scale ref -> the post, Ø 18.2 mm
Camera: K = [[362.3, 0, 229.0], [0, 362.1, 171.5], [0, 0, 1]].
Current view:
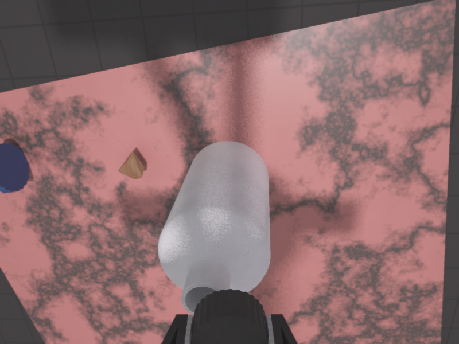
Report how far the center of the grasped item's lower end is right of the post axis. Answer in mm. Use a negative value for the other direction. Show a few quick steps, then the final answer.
Leading end at (229, 316), post at (204, 301)
Gap along the axis ≈ 10.7 mm
Pushed straight on, it lands at (231, 294)
Its miss has a component of 26.1 px right
Scale that way ≈ 2.65 px/mm
Offset = 26.1 / 2.65 = 9.8 mm
Final answer: 9.8

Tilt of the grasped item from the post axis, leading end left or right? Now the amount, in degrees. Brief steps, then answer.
Leading end at (229, 316)
10 mm back along its center line: (229, 340)
If it were straight, that would be at (226, 341)
The difference has a component of 2.9 px right
At about 3.11 px/mm, that's 2.9 / 3.11 = 0.9 mm
Its tail end leans asin(0.9 / 10) = 5° that way, so its leading end points left
Final answer: left, 5°

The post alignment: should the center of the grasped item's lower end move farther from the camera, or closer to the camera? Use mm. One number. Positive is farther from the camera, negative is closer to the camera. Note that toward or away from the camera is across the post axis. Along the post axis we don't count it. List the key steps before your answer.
Leading end at (229, 316), post at (204, 301)
Gap along the axis ≈ 10.7 mm
Pushed straight on, it lands at (231, 294)
Its miss has a component of 11.6 px closer to the camera
Scale that way ≈ 1.98 px/mm
Offset = 11.6 / 1.98 = 5.9 mm
Final answer: 5.9

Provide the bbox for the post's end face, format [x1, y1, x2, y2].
[181, 283, 227, 318]

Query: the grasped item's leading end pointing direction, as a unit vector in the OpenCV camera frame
[-0.01, -0.41, 0.91]

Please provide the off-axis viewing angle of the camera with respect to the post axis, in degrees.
46°
